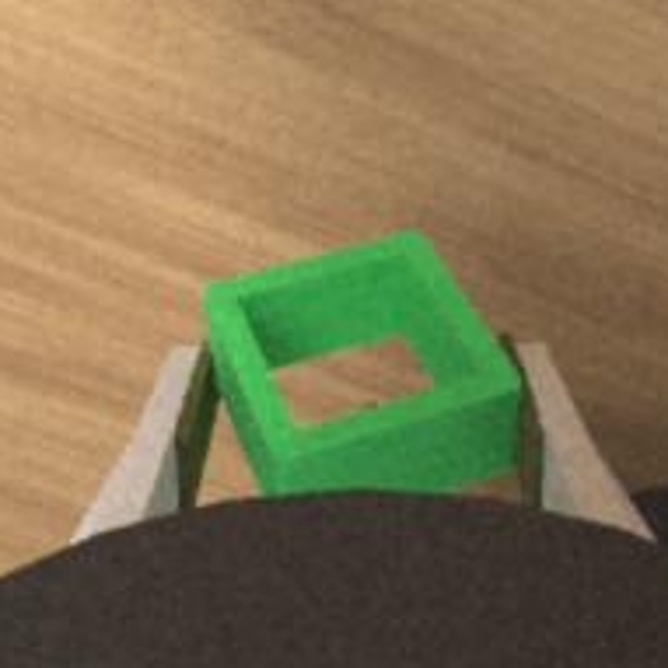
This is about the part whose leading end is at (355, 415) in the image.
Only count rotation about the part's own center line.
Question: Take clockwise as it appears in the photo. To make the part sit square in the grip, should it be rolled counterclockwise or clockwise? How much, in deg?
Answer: 21° clockwise
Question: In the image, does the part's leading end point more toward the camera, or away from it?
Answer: Away
